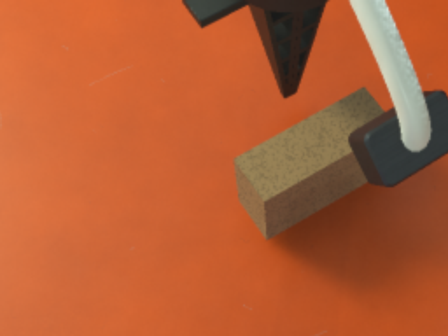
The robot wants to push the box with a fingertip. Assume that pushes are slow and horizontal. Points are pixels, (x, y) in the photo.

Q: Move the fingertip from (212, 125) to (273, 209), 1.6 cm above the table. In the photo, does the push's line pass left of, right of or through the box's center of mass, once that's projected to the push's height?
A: Left of it

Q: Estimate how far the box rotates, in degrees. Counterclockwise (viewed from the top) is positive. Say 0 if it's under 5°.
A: 30
